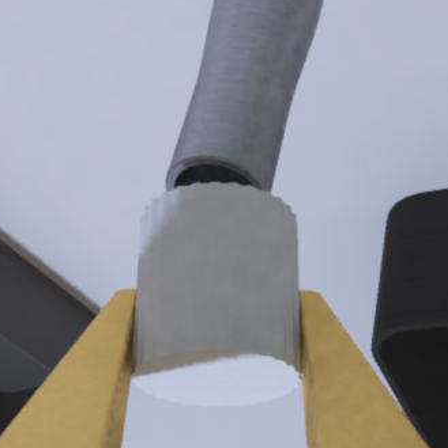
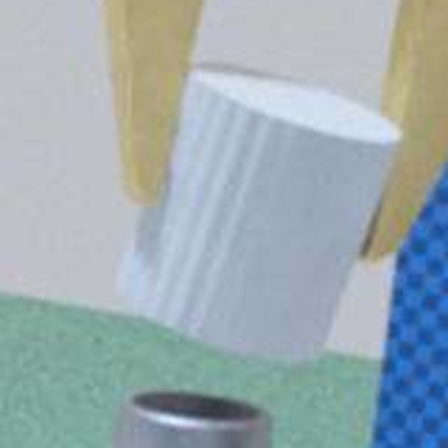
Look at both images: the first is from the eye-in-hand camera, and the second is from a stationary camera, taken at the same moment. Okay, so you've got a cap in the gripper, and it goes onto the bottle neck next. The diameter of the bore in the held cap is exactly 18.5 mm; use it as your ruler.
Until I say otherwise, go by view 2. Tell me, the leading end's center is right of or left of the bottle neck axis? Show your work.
Leading end at (218, 315), bottle neck at (196, 406)
Gap along the axis ≈ 9.3 mm
Pushed straight on, it lands at (209, 399)
Its miss has a component of 12.2 px right
Scale that way ≈ 9.3 px/mm
Offset = 12.2 / 9.3 = 1.3 mm
=> Right
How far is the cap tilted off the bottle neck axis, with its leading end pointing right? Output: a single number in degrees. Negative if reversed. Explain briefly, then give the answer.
Leading end at (218, 315)
20 mm back along its center line: (279, 144)
If it were straight, that would be at (239, 132)
The difference has a component of 40.8 px right
At about 9.49 px/mm, that's 40.8 / 9.49 = 4.3 mm
Its back end leans asin(4.3 / 20) = 12° that way, so its leading end points left
=> -12
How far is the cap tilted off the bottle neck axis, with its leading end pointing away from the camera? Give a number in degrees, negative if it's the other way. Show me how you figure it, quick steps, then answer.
If it were straight, the cap would be seen about 81° from end-on
It's seen about 74° from end-on
Its back end leans 81 - 74 = 7° towards the camera, so its leading end points away from the camera
=> 7
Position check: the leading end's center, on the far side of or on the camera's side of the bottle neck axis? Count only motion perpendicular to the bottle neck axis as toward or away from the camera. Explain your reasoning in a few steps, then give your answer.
View 2: leading end at (218, 315), bottle neck at (196, 406)
View 1: leading end at (219, 225), bottle neck at (216, 195)
Let g be the gap along the axis, d the offset away from view 2's camera, and s the offset to the right in view 2
s ≈ 1.3 mm
In view 2 it looks 10.1 mm out along the axis: 0.98 g + 0.2 d = 10.1
In view 1 it looks 4.1 mm out along the axis: 0.76 g - 0.65 d + 0.04 s = 4.1
Solving: g = 9.3 mm, d = 4.7 mm
=> Far side
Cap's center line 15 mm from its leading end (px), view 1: (217, 315)
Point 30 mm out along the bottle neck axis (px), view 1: (173, 351)
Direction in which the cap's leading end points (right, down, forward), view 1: [0.00, -0.92, 0.39]
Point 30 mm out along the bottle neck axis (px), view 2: (227, 128)
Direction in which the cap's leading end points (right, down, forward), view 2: [-0.28, 0.90, 0.33]
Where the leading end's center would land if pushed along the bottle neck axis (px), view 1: (231, 179)
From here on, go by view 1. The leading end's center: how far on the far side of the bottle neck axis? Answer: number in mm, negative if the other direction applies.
-4.5
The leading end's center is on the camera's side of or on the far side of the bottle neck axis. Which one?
Camera's side
